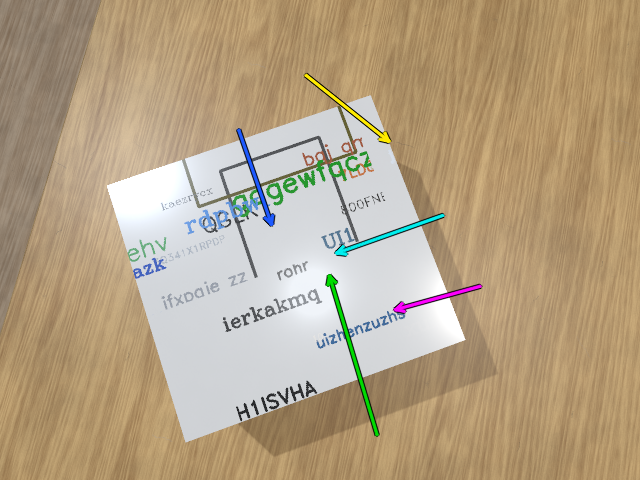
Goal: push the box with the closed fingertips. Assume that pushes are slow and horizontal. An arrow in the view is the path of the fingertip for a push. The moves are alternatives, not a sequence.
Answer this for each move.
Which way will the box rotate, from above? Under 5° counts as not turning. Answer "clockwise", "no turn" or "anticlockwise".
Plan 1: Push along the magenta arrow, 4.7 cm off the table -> clockwise
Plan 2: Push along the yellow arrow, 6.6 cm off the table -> clockwise
